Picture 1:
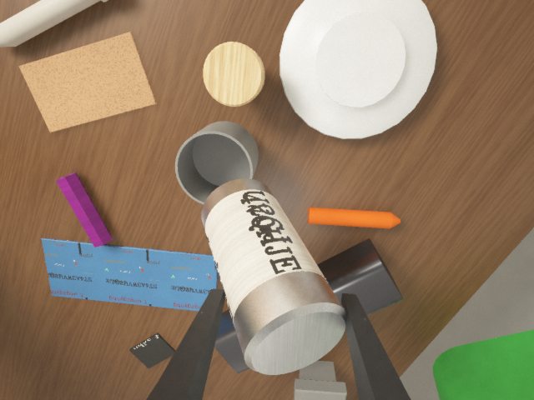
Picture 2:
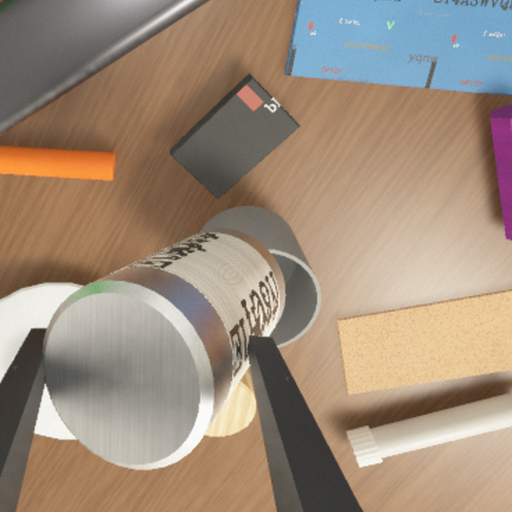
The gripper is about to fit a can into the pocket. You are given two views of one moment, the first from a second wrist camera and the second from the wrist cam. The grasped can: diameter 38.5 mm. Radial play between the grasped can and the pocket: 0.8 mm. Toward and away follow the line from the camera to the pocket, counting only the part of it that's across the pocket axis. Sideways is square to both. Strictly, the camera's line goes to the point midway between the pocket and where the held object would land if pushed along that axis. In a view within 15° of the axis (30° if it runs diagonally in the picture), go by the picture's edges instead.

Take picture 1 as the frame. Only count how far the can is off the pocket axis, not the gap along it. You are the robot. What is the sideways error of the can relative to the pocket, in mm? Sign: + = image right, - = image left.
+20.5 mm
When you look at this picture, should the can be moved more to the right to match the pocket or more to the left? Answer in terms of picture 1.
left
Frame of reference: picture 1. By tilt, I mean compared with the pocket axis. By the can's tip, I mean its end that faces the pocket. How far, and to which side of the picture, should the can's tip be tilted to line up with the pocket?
28° to the right
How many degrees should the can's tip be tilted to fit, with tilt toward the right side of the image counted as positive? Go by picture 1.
28°
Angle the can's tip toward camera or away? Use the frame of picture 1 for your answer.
away
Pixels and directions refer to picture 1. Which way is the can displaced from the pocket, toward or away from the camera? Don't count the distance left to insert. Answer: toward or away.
away
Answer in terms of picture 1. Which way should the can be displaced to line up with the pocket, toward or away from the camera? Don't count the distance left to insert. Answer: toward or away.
toward
